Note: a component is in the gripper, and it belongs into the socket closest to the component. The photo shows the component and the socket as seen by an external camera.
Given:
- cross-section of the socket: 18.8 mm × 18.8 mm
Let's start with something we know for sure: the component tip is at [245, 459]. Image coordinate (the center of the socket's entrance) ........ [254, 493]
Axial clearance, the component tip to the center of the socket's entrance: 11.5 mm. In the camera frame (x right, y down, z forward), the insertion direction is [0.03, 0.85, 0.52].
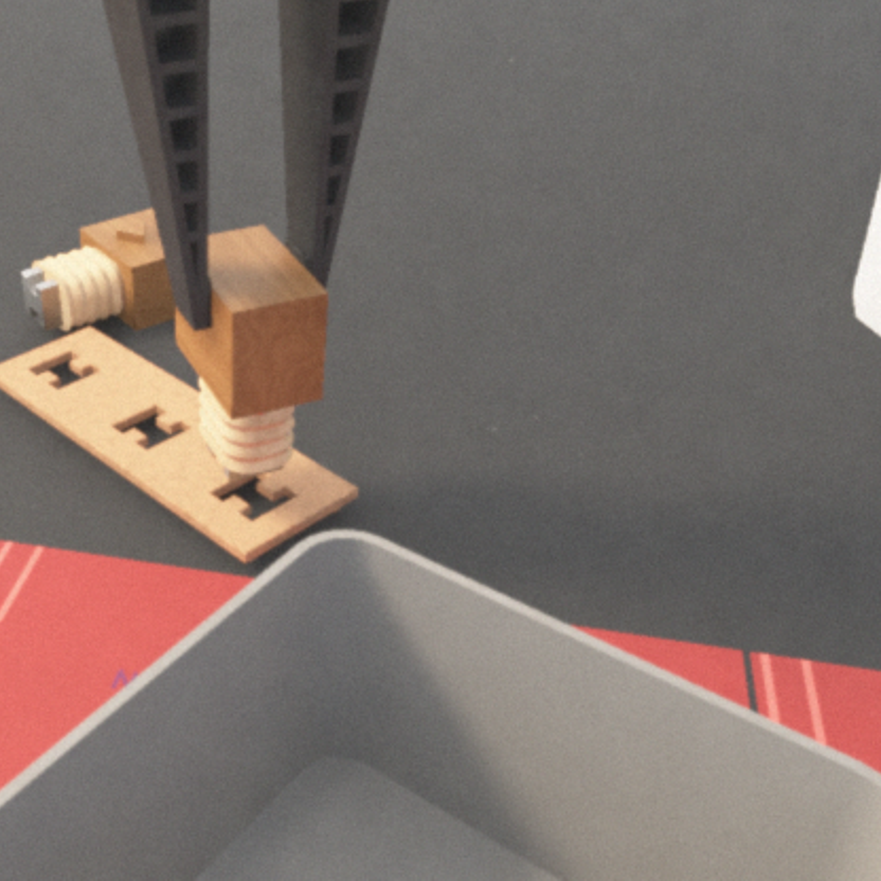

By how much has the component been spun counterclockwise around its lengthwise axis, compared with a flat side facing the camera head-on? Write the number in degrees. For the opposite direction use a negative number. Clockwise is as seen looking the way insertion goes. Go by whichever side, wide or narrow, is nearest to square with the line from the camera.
24
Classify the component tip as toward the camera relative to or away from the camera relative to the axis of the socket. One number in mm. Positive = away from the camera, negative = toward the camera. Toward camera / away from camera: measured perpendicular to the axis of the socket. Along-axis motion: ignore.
1.5
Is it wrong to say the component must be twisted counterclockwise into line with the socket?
No
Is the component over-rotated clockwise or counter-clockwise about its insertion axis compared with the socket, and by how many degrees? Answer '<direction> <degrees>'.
clockwise 19
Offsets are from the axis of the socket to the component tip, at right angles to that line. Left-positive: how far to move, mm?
-2.5 mm
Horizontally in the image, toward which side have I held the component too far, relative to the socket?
The left.
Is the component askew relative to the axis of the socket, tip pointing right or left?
left
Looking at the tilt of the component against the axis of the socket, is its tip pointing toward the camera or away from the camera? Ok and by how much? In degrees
away, 2°
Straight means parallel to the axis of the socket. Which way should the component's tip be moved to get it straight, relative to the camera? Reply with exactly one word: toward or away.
toward
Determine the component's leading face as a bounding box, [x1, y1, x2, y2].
[211, 439, 279, 480]
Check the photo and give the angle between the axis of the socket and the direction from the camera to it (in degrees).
53°
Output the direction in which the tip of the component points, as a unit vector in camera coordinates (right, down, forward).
[0.00, 0.84, 0.55]
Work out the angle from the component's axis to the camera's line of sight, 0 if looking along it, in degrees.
53°
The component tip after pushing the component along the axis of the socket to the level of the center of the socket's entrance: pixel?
[245, 490]
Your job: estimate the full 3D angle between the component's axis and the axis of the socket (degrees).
3°
